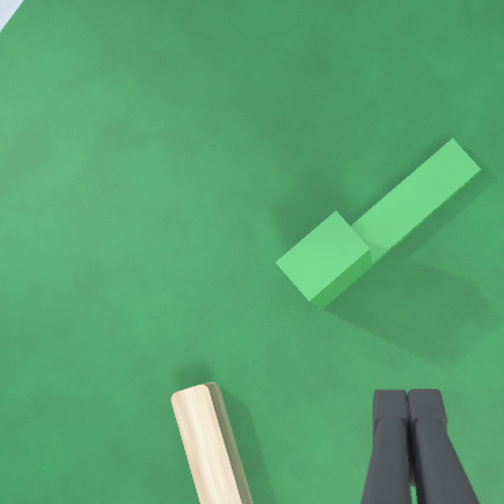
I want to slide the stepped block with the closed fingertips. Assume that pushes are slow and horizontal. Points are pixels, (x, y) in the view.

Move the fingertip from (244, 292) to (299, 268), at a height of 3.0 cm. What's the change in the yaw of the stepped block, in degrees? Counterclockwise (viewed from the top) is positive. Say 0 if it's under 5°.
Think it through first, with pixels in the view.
In the view, it goes mostly right.
The center of mass is at (351, 247).
The push's line passes through the center of mass.
Pushing right, through the center of mass, slides it with almost no turn.
Answer: 0
